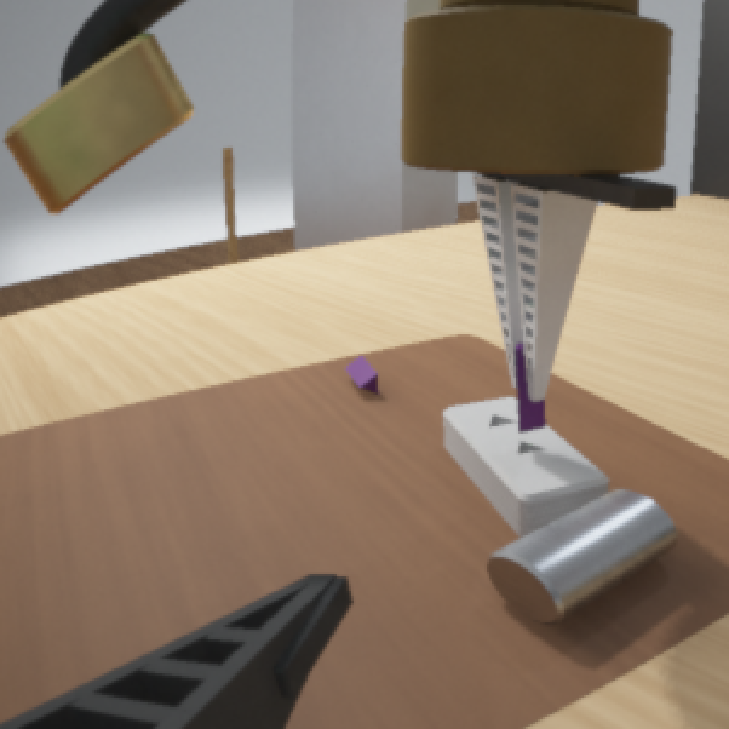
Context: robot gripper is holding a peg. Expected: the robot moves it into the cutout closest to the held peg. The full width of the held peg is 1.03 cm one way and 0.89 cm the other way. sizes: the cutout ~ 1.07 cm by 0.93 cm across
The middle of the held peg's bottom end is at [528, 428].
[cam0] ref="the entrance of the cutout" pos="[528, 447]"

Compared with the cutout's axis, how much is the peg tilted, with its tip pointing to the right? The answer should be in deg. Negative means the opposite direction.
2
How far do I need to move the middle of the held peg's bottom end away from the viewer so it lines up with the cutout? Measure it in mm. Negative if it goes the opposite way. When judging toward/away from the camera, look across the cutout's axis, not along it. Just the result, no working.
0.0
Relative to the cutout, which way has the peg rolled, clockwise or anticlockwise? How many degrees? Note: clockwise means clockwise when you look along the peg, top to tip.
Can't tell exactly from this view: somewhere between 30° clockwise and 7° anticlockwise. A closer look or another angle would help.
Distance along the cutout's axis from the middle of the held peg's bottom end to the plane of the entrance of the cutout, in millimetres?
7.1 mm
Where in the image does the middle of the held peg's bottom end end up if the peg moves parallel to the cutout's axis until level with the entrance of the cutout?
[528, 447]
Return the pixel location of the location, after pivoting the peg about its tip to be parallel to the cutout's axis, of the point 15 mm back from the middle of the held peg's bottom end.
[528, 387]
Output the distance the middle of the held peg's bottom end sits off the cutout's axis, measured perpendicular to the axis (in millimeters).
0.1
